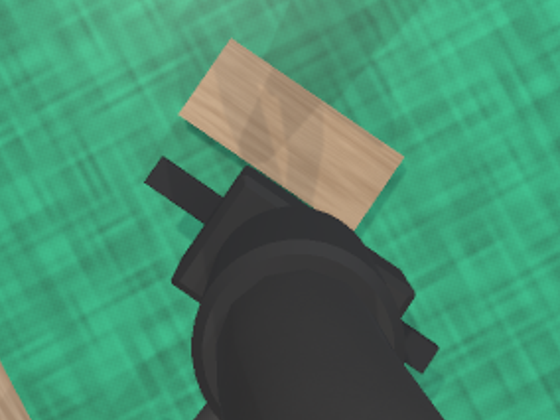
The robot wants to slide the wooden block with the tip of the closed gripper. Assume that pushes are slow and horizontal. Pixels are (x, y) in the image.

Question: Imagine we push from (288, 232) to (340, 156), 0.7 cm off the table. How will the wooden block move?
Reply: It slides, and turns counterclockwise by about 30° (seen from above).
